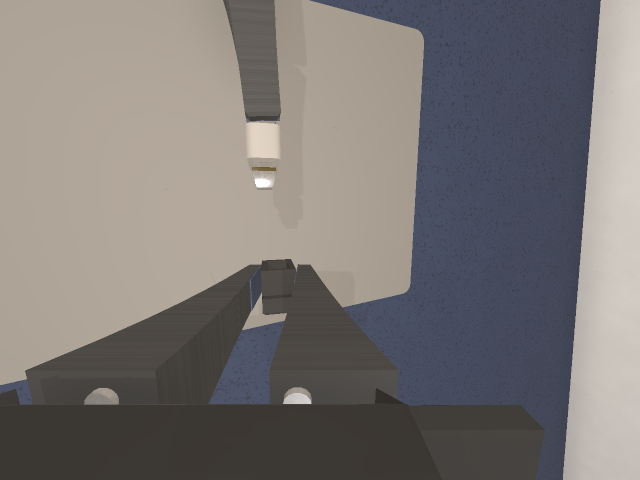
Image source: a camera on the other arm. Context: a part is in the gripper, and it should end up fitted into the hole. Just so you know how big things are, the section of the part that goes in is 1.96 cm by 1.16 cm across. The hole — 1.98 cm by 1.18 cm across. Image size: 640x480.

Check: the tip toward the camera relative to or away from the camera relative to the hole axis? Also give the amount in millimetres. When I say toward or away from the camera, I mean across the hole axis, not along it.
Can't tell exactly from this view: probably between 4.0 mm toward and 7.0 mm away. A closer look or another angle would help.
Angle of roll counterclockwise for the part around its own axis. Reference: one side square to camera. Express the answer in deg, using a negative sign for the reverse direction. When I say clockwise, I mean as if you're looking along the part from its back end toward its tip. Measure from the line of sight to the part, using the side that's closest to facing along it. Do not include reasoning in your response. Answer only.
0.8
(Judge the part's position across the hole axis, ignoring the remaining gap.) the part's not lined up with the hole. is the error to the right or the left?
to the left
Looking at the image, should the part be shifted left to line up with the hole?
No
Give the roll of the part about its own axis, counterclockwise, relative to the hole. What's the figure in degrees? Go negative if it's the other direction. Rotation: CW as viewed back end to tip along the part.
1.0
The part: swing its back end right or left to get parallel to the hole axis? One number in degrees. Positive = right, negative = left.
0.0
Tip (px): [264, 188]
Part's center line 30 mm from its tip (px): [262, 130]
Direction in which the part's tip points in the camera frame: [0.01, 0.99, 0.11]
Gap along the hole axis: 41.8 mm
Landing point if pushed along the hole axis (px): [267, 264]
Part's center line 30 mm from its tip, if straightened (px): [262, 130]
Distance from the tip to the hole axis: 5.5 mm
